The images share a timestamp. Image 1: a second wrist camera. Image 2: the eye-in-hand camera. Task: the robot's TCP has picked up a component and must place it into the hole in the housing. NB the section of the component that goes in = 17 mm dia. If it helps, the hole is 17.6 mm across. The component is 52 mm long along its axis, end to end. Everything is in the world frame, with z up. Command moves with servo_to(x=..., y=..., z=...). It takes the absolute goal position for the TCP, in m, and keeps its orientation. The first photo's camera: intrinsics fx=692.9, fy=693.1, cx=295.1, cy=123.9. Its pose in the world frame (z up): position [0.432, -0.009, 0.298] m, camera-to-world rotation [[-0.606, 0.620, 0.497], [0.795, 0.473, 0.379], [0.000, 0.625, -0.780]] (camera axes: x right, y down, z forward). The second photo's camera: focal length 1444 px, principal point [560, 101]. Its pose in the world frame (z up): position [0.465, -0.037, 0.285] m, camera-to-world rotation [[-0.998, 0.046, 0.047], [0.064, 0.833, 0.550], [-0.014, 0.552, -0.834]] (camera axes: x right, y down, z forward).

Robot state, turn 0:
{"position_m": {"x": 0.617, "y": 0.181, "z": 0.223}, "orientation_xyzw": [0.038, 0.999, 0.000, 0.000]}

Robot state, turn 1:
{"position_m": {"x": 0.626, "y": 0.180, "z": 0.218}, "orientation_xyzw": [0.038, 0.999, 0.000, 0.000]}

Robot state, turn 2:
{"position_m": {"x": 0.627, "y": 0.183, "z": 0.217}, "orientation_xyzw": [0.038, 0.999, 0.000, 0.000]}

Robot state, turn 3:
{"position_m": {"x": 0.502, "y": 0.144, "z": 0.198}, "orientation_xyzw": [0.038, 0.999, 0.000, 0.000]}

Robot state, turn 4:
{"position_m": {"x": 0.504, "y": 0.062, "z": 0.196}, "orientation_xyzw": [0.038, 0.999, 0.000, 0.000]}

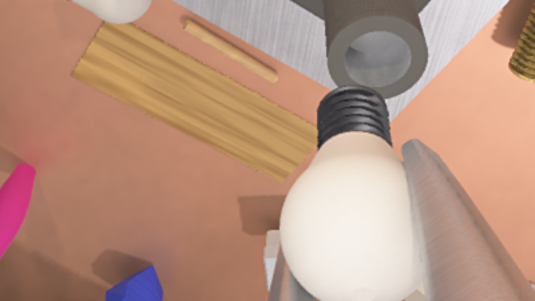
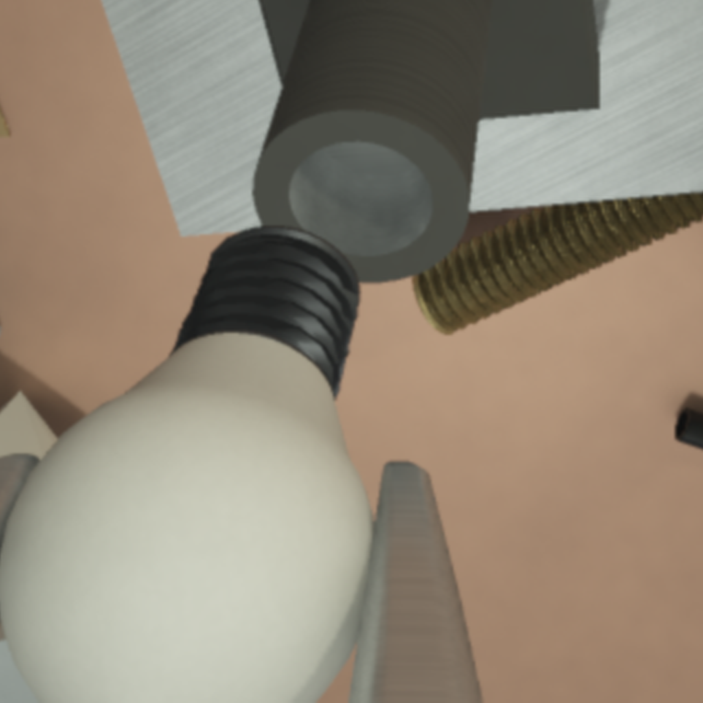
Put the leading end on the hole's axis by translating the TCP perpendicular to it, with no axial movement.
servo_to(x=0.500, y=0.069, z=0.196)
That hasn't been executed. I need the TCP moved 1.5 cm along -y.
servo_to(x=0.504, y=0.047, z=0.196)
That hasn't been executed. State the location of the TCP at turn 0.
{"x": 0.617, "y": 0.181, "z": 0.223}
